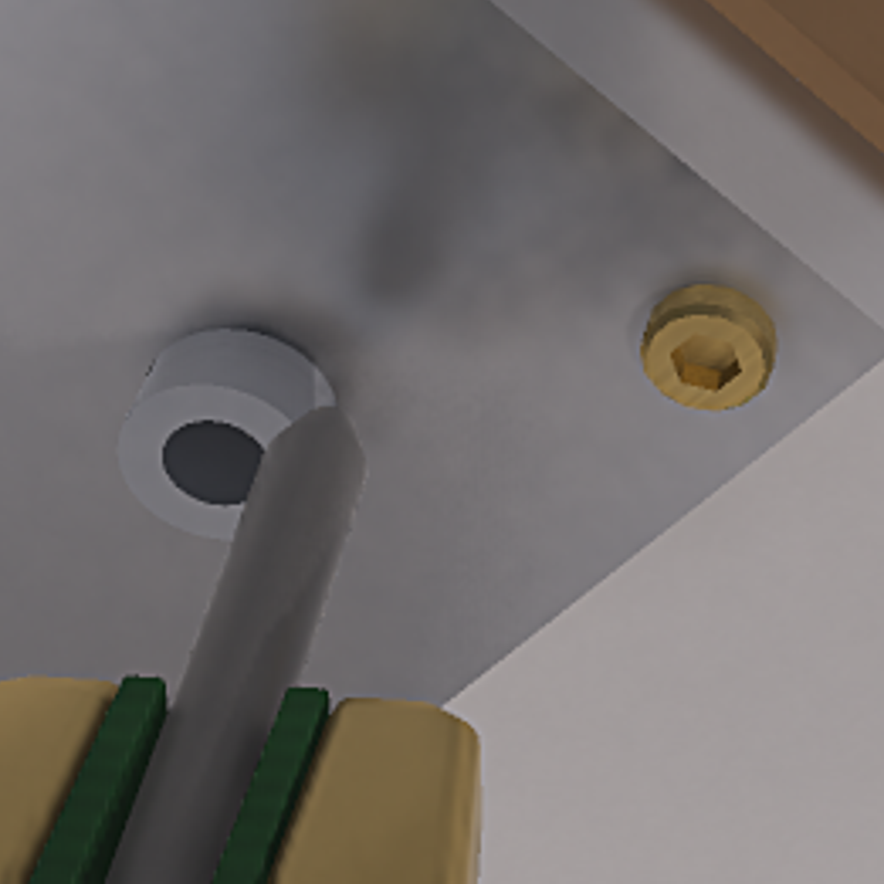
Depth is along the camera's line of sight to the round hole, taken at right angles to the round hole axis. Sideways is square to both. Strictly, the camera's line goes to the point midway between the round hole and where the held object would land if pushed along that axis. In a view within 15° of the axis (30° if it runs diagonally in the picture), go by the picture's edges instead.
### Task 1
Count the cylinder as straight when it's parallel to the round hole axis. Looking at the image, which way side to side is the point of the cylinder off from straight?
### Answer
Left
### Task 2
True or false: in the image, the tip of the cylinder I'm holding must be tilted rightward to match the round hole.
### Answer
True
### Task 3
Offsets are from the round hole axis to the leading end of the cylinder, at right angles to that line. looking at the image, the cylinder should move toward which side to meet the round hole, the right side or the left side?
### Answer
the left side
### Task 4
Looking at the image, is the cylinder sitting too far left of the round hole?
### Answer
No
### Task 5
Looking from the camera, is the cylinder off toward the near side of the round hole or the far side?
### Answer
Near side
